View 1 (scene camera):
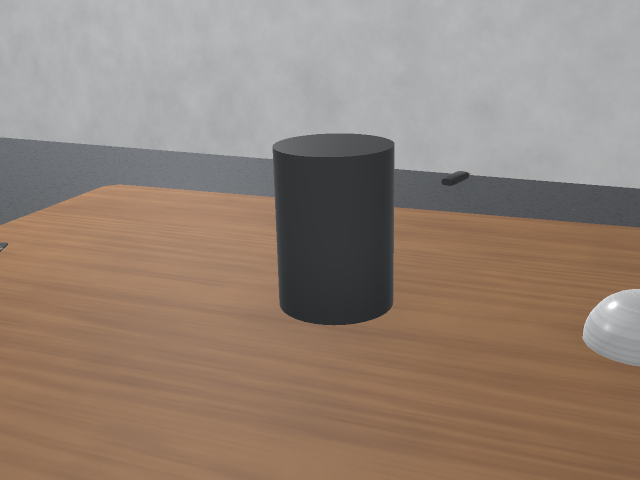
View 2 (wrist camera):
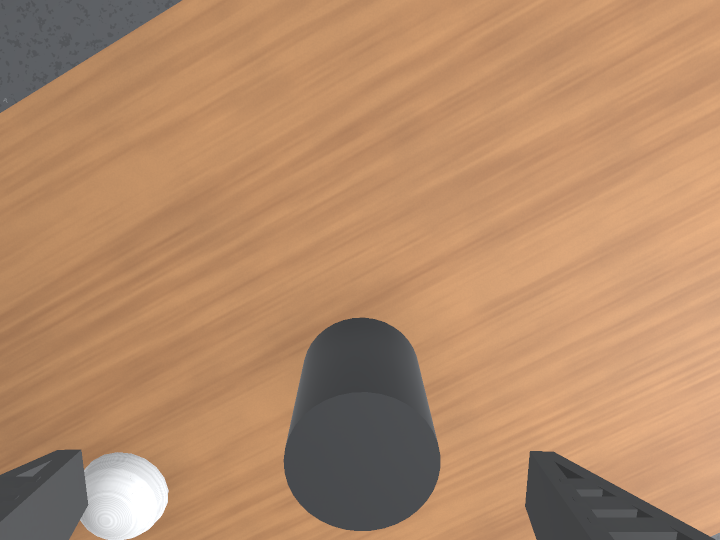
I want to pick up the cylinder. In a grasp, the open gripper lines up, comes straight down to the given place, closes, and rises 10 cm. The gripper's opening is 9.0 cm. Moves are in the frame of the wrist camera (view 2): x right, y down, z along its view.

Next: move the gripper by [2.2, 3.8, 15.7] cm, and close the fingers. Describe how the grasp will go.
It's held firmly, and lifts cleanly.

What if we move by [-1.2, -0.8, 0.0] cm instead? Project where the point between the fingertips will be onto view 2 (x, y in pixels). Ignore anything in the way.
[247, 440]

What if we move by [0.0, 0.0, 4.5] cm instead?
[321, 421]

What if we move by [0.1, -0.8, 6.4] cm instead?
[327, 380]

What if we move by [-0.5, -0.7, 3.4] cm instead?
[298, 405]

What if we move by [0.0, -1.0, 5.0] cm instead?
[322, 382]

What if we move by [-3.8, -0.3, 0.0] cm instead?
[119, 461]

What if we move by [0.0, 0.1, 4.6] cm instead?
[321, 425]
